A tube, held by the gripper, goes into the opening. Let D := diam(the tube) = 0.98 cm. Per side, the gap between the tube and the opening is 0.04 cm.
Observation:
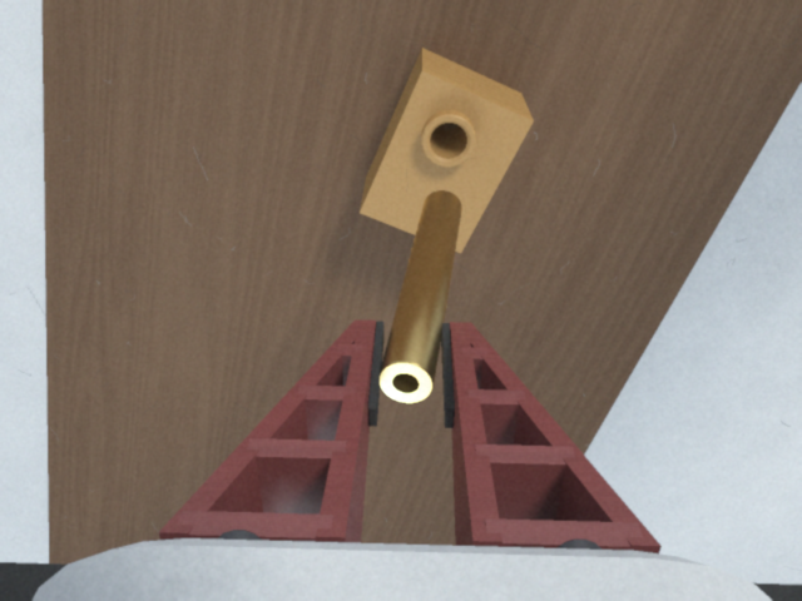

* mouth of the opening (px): x=448, y=141
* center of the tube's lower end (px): x=442, y=207
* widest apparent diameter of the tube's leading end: 39 px
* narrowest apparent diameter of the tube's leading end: 34 px
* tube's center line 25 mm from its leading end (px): x=431, y=262
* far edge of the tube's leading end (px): x=444, y=224
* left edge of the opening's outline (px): x=430, y=143
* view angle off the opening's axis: 20 deg
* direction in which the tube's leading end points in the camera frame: [0.15, -0.58, 0.80]
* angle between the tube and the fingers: 8 deg
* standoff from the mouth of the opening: 29.4 mm
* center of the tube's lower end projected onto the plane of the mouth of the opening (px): x=440, y=164
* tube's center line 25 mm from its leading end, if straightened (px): x=445, y=256

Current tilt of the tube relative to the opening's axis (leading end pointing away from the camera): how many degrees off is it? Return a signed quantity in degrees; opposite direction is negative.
-3

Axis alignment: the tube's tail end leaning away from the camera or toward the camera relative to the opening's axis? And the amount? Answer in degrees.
away, 3 deg

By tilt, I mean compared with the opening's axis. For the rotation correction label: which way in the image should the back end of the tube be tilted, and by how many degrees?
Right, 7°

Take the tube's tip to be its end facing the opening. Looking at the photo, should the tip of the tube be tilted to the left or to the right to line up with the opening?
To the left.

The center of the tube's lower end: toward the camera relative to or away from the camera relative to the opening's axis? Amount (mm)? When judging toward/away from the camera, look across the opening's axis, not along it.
away, 6.4 mm

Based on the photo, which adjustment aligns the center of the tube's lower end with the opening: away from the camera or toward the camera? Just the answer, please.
toward
